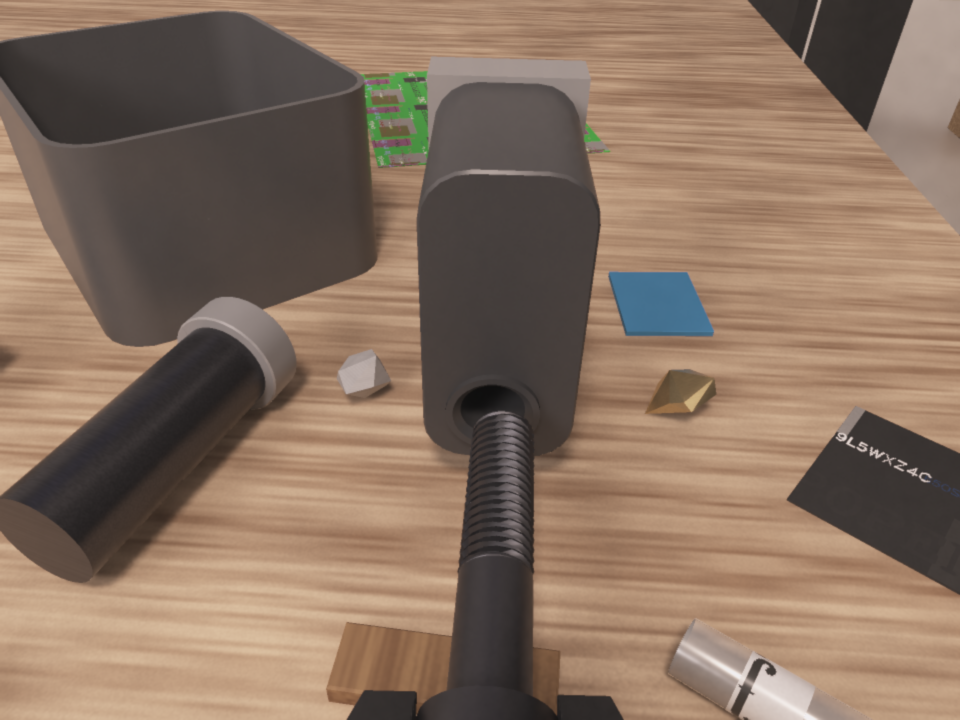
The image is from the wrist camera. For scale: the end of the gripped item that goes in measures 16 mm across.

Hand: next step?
Swing the gripped item's rear end 2.2° to the right and 2.1° away from the viewer, pivoting on its leading end. Shift the gripped item 2.7 mm to the left. Then push it straight in.
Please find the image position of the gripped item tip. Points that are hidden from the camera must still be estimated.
x=503, y=432
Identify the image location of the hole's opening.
x=492, y=415
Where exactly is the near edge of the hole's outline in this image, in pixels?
x=492, y=390
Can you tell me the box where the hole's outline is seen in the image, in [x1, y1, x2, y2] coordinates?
[460, 390, 525, 438]
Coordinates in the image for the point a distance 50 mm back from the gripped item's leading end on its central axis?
x=494, y=601
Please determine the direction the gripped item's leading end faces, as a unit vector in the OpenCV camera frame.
[0.06, -0.59, 0.80]
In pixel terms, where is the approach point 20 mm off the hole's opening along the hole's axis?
x=492, y=472
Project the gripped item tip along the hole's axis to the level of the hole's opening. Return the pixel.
x=503, y=415
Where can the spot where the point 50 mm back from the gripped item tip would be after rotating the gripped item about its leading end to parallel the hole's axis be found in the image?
x=504, y=606
